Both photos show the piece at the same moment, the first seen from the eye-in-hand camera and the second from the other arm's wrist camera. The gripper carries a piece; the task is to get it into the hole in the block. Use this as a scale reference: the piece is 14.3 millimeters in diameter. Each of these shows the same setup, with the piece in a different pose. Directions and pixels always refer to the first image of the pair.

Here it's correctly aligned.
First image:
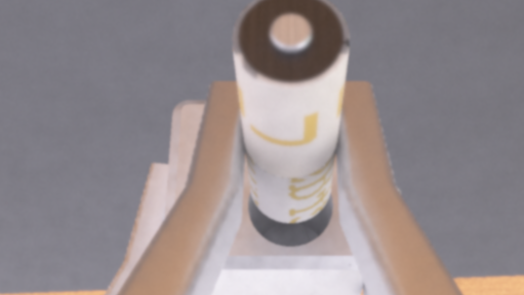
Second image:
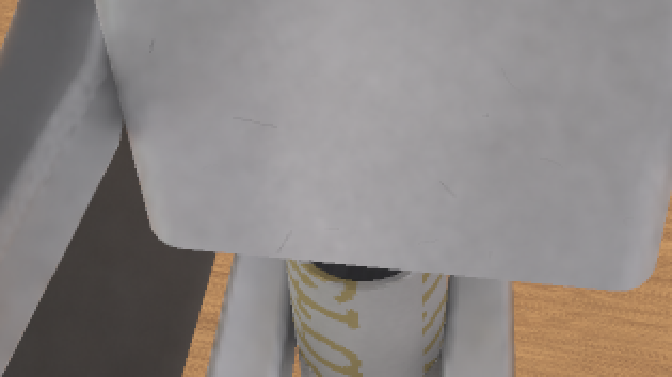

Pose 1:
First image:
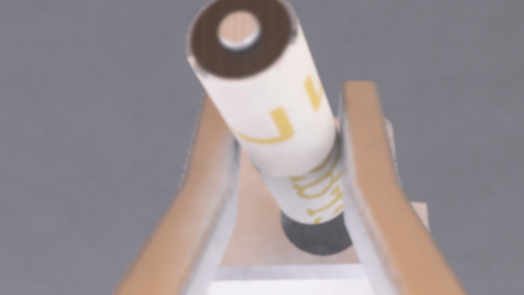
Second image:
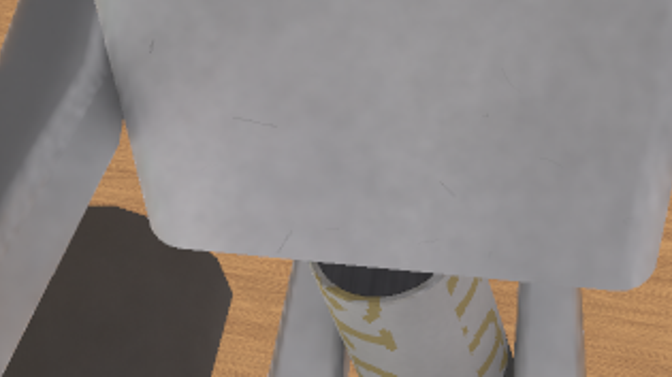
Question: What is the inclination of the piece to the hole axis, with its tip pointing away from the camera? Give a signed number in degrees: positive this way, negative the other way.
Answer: 5
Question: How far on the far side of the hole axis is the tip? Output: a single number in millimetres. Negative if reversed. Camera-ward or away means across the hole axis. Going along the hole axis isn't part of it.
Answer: 0
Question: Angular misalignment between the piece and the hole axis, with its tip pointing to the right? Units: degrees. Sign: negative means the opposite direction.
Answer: 11
